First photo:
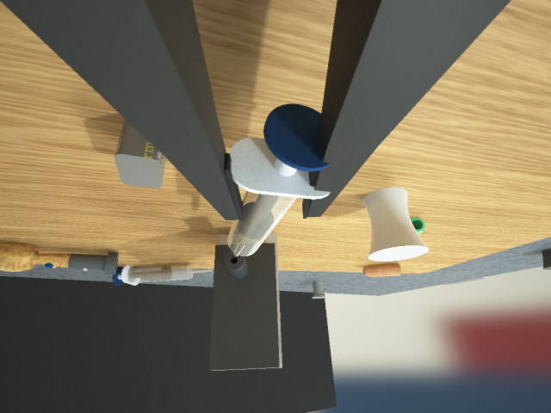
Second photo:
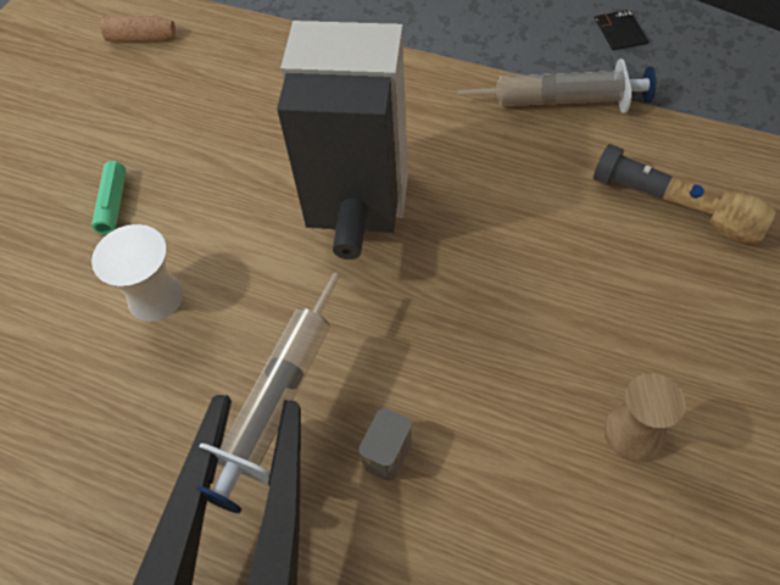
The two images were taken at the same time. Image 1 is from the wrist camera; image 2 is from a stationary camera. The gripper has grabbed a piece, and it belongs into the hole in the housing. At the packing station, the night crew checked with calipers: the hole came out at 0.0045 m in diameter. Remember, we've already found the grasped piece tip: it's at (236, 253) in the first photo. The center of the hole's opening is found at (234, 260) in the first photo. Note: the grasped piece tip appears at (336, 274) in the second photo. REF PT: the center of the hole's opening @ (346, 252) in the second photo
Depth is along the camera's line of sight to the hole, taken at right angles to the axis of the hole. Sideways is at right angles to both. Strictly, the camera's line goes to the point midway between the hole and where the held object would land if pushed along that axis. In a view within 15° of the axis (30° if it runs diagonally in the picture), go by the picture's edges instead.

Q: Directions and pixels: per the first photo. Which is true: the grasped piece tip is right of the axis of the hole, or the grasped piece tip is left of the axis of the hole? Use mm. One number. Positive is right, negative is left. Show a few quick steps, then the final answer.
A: Tip at (236, 253), hole at (234, 260)
Gap along the axis ≈ 12.3 mm
Pushed straight in, it lands at (238, 259)
Its miss has a component of 4.8 px right
Scale that way ≈ 1.61 px/mm
Offset = 4.8 / 1.61 = 3.0 mm
=> +3.0
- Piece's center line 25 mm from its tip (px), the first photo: (243, 240)
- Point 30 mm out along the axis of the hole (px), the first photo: (226, 245)
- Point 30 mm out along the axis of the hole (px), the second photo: (337, 308)
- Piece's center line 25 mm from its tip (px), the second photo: (312, 320)
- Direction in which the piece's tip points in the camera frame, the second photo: [0.38, -0.80, 0.47]
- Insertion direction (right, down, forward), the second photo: [0.10, -0.85, 0.52]
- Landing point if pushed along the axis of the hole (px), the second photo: (340, 252)

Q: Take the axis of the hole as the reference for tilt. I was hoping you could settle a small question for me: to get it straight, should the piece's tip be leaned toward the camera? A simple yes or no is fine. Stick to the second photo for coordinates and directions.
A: No

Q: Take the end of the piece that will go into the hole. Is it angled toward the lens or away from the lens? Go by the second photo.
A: Toward the lens
